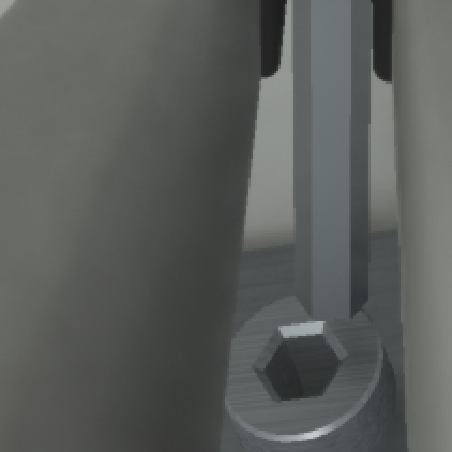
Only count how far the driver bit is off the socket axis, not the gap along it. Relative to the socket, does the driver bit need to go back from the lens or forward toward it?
Forward toward the lens, 1.6 mm.

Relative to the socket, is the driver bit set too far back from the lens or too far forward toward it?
Too far back from the lens, 1.6 mm.

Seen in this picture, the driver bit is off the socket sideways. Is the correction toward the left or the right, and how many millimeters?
Toward the left, 5.0 mm

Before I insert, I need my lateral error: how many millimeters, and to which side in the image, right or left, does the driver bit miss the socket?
5.0 mm, right

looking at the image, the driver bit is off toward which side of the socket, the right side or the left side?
the right side

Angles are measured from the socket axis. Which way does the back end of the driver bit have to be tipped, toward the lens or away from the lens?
Toward the lens

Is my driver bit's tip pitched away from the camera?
No.

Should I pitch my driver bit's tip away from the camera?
Yes.

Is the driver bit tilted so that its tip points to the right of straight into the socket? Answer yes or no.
no
